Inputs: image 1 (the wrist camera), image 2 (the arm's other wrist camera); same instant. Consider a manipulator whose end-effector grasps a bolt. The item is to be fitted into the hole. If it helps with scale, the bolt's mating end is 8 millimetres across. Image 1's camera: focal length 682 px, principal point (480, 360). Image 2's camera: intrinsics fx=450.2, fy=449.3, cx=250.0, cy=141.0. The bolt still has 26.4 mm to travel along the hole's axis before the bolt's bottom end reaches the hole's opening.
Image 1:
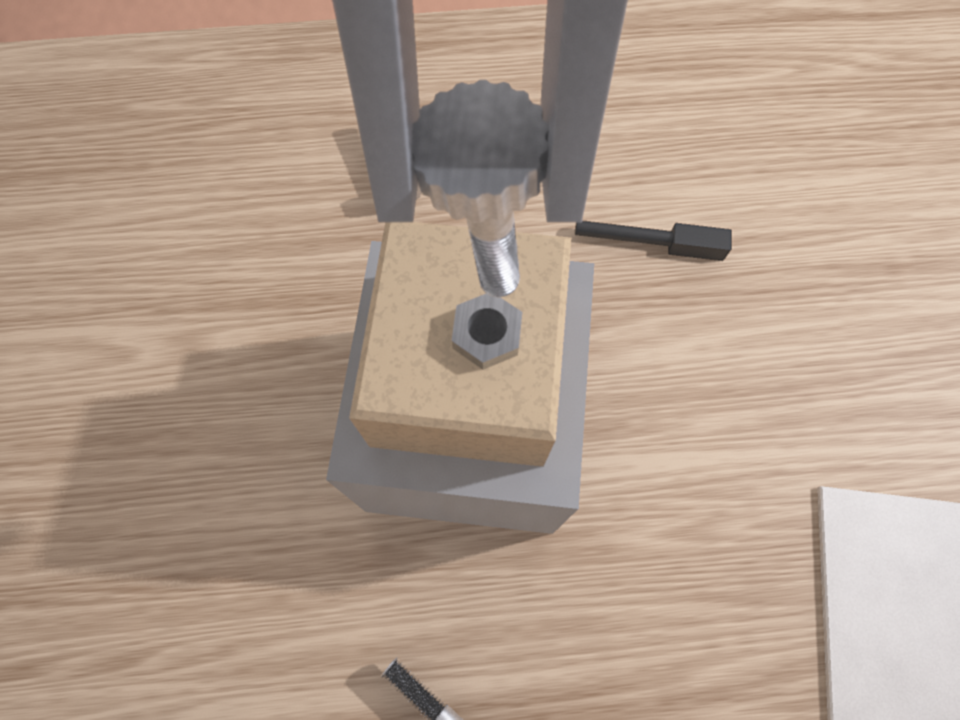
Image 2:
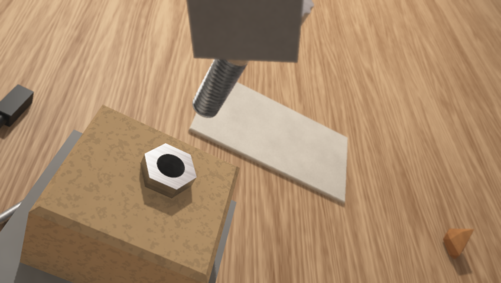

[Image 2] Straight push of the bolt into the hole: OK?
Not yet. Swing the bolt's top 5.3° to the far side, pivoting on its tip. Move the bolt 1 mm left and 2 mm to the near side. Then push it straight in.

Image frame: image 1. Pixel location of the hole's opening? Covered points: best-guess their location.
(487, 326)

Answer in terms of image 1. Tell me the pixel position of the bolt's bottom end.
(499, 279)

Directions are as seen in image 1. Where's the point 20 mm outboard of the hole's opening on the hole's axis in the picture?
(488, 288)

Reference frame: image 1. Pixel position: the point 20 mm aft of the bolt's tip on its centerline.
(491, 226)

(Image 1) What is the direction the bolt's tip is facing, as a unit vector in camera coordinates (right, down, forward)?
[0.09, 0.33, 0.94]

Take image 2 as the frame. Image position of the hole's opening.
(170, 165)

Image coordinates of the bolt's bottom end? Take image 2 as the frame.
(204, 107)

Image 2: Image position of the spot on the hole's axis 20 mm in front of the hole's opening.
(192, 125)

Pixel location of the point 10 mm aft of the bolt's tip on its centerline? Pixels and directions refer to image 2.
(217, 84)

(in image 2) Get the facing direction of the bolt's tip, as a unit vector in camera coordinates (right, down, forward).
[-0.41, 0.54, 0.73]

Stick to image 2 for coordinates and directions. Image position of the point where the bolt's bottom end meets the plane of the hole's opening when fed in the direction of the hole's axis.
(175, 161)

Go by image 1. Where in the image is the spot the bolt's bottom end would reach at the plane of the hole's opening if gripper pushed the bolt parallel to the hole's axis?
(496, 331)
